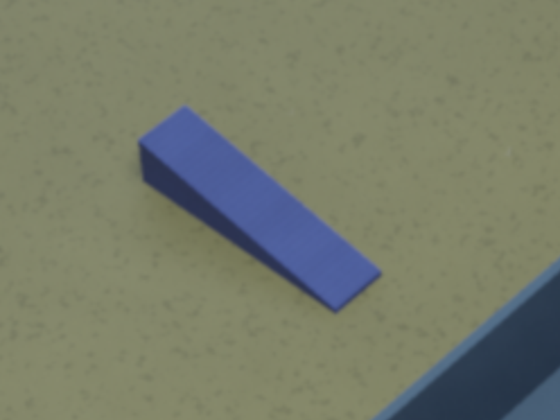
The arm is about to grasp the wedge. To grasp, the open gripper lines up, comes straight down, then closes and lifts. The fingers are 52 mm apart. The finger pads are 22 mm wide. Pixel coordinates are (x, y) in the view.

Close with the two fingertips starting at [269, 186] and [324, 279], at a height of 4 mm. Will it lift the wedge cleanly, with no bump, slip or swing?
No.
